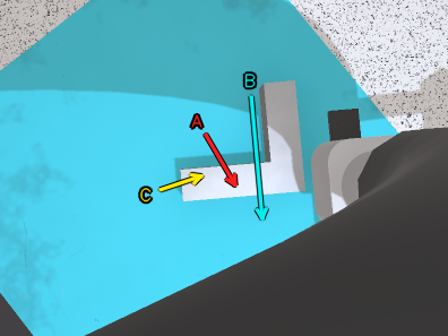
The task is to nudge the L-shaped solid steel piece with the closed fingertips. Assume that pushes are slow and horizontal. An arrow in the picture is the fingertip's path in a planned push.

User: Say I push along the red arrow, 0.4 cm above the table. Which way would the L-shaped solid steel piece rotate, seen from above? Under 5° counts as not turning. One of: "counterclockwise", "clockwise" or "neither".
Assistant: counterclockwise
